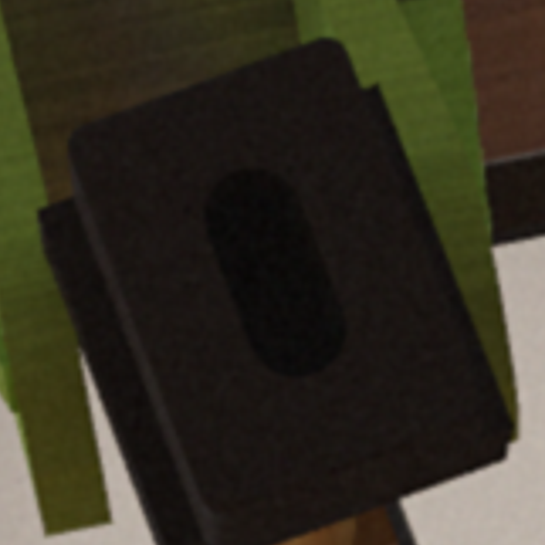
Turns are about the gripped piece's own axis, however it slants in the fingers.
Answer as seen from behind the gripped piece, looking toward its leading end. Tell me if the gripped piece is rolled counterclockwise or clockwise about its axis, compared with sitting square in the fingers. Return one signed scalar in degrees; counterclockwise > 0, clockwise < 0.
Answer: -9
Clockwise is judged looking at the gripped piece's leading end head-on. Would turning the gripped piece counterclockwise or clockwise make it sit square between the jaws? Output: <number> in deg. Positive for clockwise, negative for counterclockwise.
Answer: +9
